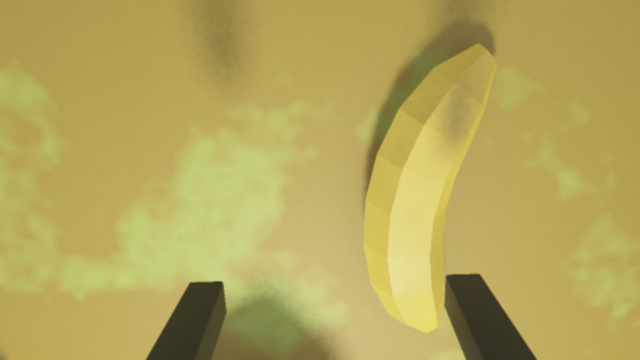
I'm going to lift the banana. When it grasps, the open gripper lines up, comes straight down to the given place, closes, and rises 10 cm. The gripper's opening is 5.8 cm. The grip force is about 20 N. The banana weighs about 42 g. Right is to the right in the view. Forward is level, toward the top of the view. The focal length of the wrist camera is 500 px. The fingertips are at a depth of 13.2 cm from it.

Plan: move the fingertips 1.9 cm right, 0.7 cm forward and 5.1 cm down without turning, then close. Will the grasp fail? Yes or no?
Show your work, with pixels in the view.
Open fingertips: (304, 203) and (467, 198)
Their height above the table: 0.9 cm
Way in: clear.
The fingers overlap it by 1.6 cm from their tips.
Width at the pads: 2.8 cm
Once gripped, the pads press on it about 5° from head-on.
Weight: about 42 g
Center of mass: (418, 203), 0.4 cm horizontally from the middle of where it's gripped
The pads can hold that.
Answer: No
